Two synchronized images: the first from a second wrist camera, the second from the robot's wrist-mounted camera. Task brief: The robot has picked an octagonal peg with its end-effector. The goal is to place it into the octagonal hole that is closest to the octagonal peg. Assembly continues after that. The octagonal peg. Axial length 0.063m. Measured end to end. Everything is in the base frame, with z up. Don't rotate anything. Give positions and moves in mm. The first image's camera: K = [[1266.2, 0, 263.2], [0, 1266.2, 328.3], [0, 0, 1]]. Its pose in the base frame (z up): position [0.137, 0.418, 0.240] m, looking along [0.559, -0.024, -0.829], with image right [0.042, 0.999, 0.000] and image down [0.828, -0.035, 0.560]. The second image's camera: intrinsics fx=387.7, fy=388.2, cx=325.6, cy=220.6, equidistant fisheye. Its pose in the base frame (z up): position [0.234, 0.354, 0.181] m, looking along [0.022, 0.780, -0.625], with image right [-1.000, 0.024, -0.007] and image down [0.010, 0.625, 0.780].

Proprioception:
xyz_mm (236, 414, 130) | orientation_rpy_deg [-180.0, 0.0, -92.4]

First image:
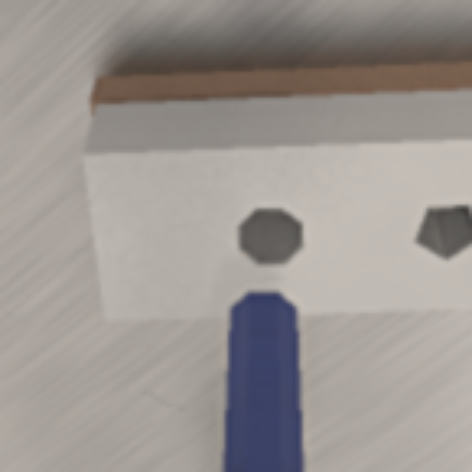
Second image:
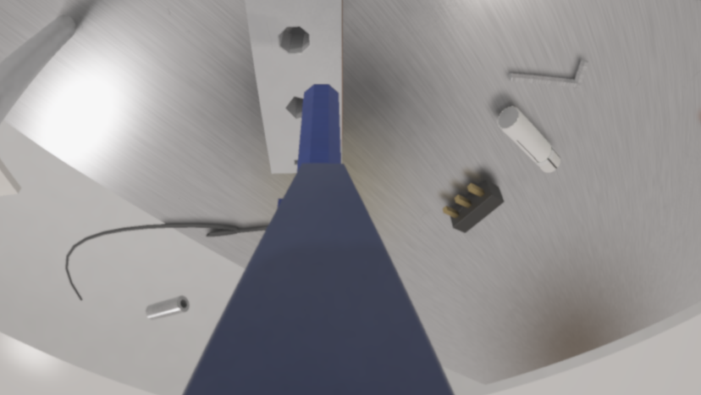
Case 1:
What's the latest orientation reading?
[-180.0, 0.0, -92.4]
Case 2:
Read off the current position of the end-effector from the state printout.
(236, 414, 130)
